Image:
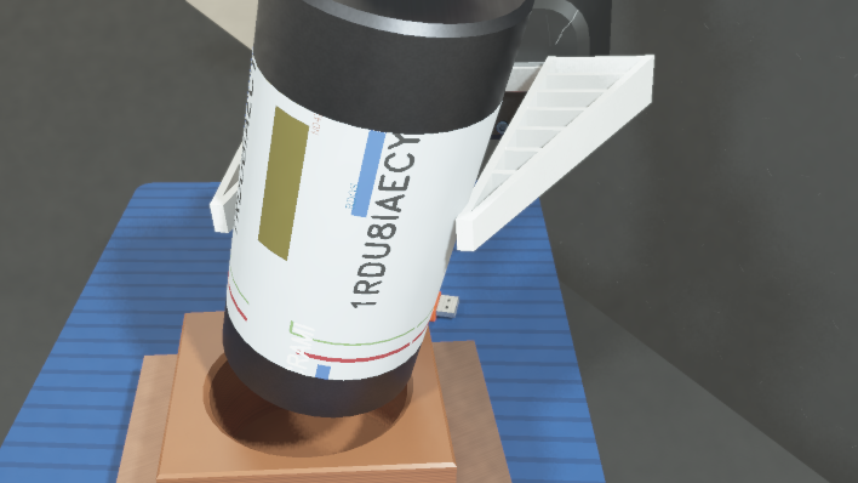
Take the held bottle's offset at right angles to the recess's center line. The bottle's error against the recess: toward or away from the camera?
Away

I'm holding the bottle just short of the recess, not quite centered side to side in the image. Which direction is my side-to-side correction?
Leftward.

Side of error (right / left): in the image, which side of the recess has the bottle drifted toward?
Right

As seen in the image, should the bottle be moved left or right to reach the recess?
Left

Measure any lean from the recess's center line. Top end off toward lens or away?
toward

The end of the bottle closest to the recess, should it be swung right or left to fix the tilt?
It should be swung right.

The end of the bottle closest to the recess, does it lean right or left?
It leans left.
